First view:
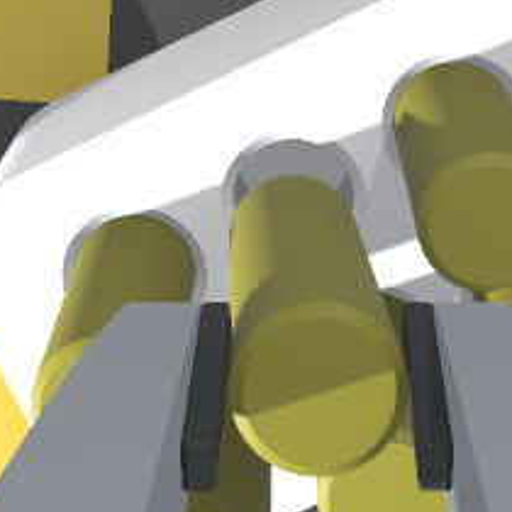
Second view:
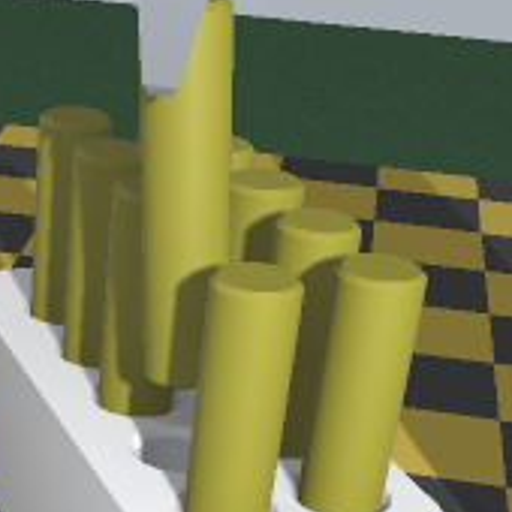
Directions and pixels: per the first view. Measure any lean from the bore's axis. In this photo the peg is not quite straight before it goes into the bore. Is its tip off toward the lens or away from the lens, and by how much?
Away from the lens, 6°
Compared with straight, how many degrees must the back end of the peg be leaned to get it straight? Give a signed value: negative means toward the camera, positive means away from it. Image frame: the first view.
+6°
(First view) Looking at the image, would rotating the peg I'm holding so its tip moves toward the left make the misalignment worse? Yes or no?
Yes
